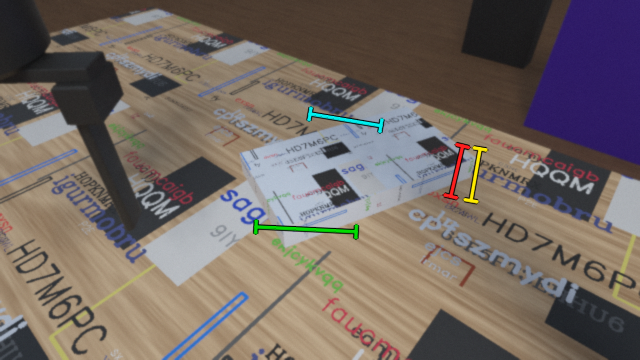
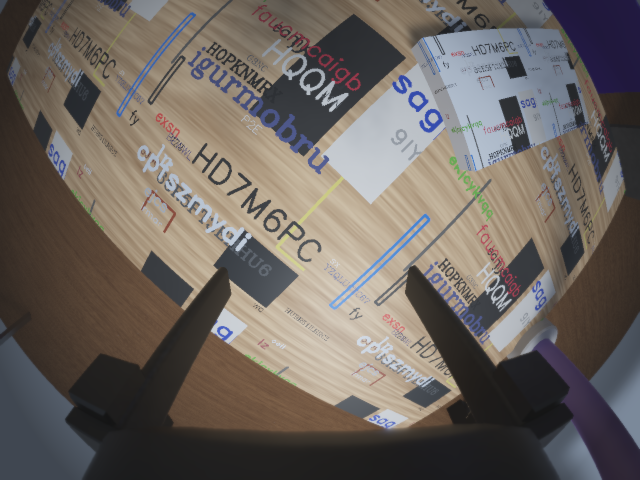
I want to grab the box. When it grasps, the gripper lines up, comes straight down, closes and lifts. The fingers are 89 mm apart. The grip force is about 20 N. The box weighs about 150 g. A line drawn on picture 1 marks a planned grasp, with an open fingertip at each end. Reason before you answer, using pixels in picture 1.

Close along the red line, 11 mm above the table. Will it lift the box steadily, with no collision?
Open fingertips: (450, 196) and (462, 145)
Way in: clear.
The fingers overlap it by 15 mm from their tips.
They meet a corner or a slope.
That's too steep for friction to hold.
Answer: No.
